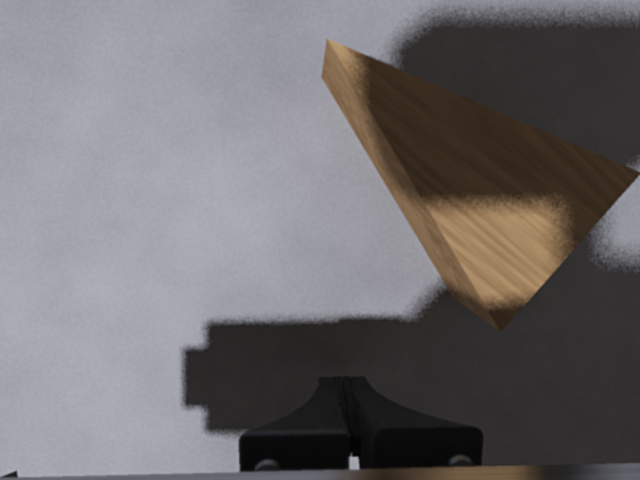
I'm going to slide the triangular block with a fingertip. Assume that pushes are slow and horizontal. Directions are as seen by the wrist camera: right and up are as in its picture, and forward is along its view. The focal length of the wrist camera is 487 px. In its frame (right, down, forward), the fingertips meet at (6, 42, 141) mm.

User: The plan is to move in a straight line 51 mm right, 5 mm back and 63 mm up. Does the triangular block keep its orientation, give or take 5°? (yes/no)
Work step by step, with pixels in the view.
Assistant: The push goes from (342, 383) to (524, 162).
In the view, it goes mostly up.
The center of mass is at (465, 185). Projected to the push's height, it's at (452, 185).
The push's line passes right of the center of mass.
Pushing up, right of the center of mass, turns it counterclockwise.
Answer: no

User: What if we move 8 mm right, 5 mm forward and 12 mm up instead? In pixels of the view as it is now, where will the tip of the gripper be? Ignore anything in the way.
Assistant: (368, 337)

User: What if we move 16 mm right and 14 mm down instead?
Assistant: (398, 431)
